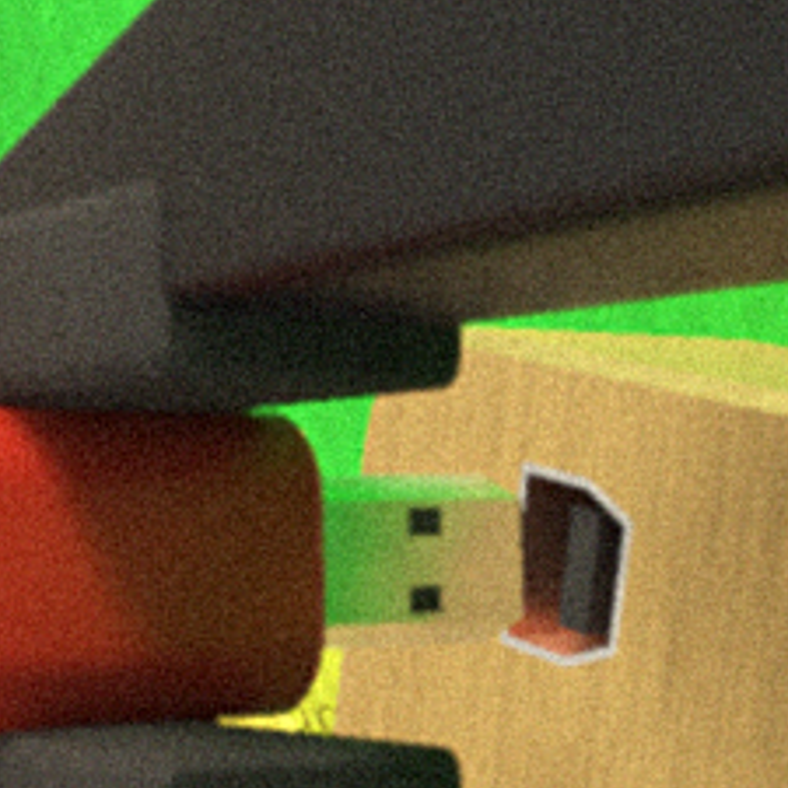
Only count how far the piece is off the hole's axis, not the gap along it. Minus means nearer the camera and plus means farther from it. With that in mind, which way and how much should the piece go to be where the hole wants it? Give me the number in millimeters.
+3.6 mm
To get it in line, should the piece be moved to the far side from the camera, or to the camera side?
To the far side from the camera, 3.6 mm.
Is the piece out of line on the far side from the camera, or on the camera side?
On the camera side, 3.6 mm.
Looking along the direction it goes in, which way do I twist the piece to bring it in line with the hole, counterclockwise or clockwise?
Twist it 12° clockwise.
